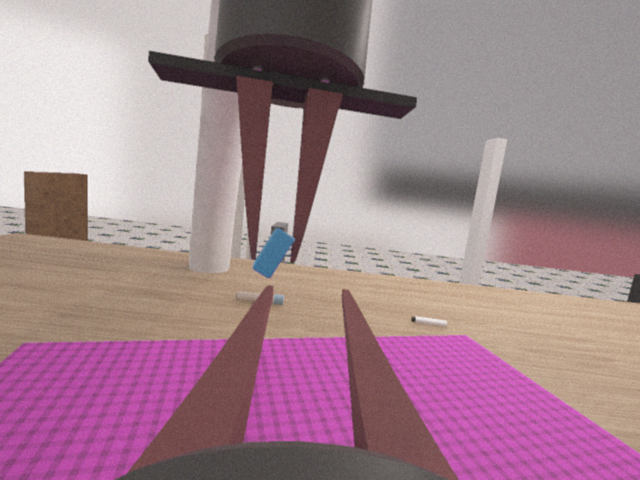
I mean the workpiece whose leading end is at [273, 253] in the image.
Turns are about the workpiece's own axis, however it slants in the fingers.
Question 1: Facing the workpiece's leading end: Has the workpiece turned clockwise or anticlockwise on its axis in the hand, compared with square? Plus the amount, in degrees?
Clockwise, 27 degrees

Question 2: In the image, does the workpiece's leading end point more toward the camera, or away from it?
Toward
